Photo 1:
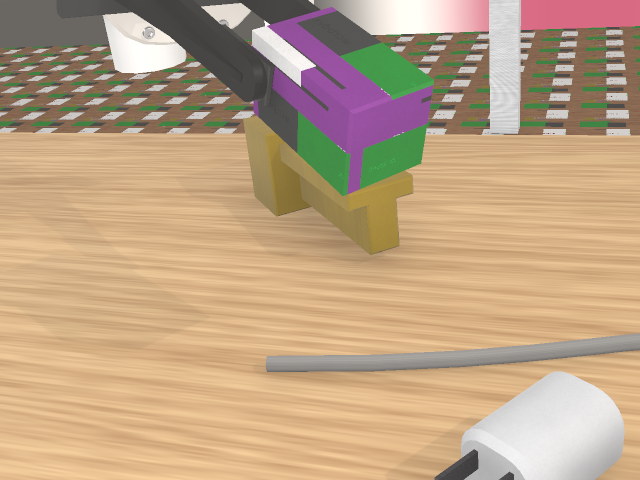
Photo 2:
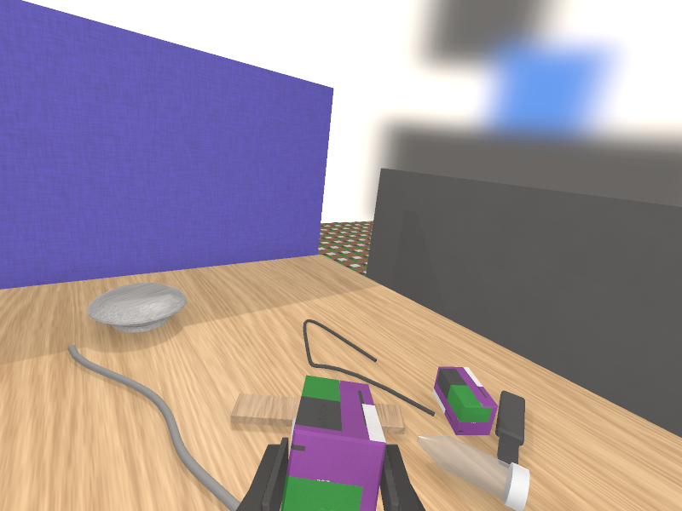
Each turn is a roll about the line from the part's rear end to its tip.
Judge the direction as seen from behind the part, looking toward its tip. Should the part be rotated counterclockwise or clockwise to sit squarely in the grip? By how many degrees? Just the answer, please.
counterclockwise, 9 degrees

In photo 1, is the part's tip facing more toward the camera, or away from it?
toward

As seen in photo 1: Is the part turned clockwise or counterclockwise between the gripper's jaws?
counterclockwise

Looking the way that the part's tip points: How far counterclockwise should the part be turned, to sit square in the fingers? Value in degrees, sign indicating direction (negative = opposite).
9
